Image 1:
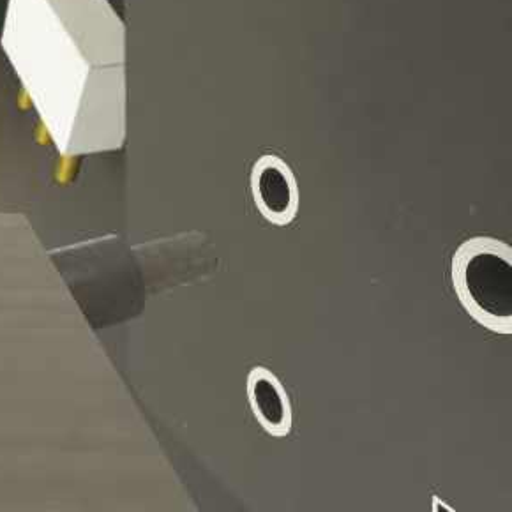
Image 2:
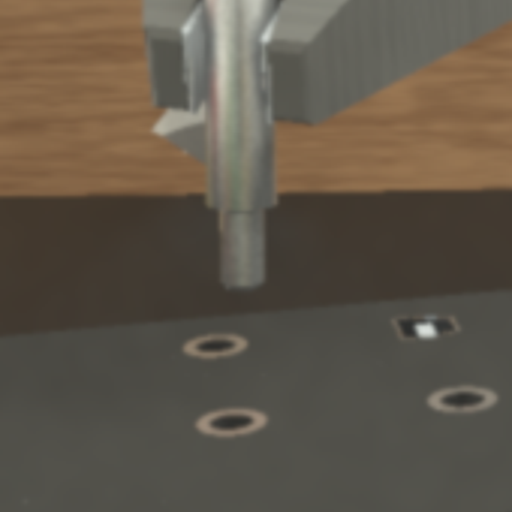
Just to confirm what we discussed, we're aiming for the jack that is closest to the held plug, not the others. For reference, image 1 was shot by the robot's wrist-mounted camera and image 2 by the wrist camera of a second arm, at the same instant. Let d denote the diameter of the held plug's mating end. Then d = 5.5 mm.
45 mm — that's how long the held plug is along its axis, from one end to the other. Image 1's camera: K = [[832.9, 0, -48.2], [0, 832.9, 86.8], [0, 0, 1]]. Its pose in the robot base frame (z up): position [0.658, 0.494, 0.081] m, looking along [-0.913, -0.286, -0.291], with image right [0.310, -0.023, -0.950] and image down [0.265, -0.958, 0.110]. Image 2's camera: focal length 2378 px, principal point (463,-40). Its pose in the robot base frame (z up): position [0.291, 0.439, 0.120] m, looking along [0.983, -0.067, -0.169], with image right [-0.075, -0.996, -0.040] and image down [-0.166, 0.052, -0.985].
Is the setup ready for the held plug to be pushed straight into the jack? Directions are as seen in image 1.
Not yet. Tilt the held plug's back end 3.7 degrees toward the top of the picture, pivoting on its tip. Shift the held plug 6 mm toward the top of the picture and 6 mm to the far side. Then push it straight in.
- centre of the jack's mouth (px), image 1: (274,189)
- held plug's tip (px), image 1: (206,253)
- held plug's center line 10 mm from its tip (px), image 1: (129,274)
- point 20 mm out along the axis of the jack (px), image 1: (133,214)
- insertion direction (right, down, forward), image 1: [0.95, -0.11, 0.29]
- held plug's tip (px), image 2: (242,287)
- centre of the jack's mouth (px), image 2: (231,422)
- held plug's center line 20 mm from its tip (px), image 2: (241,133)
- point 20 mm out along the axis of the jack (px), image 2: (222,269)
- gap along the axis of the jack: 15 mm
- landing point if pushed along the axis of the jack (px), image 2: (249,399)
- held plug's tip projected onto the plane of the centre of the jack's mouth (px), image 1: (316,231)
